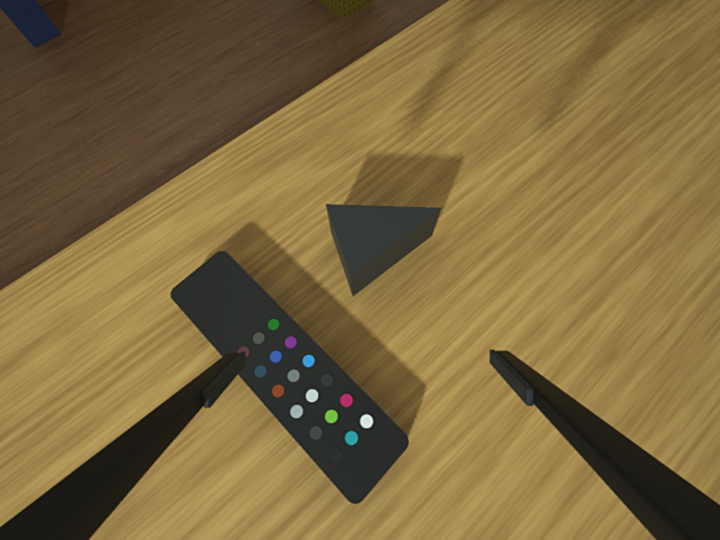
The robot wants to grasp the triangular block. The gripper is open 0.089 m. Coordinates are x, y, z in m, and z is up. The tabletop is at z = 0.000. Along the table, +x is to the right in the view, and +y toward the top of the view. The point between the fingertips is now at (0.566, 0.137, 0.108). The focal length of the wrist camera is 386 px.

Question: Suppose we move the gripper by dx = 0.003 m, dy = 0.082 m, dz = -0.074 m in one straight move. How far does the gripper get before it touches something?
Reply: All the way

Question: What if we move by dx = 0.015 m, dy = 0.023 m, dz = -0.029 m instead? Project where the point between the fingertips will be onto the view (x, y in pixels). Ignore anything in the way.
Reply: (399, 317)

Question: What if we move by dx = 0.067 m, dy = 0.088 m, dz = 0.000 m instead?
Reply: (514, 159)
